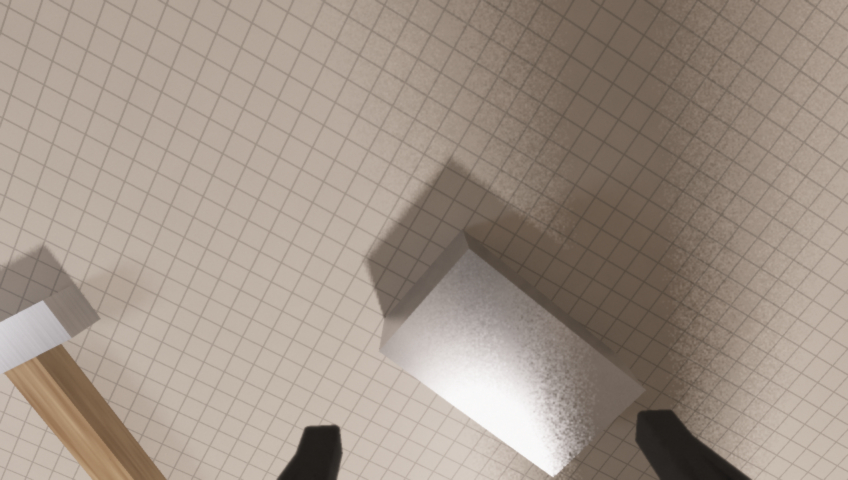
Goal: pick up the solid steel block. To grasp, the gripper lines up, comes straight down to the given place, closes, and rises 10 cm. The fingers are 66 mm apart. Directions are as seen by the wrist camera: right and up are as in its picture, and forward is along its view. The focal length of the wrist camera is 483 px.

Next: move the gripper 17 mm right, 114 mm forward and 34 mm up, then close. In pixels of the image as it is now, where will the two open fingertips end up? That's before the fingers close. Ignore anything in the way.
(421, 263) and (564, 257)

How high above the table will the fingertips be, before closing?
17 mm

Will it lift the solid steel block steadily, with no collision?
No.
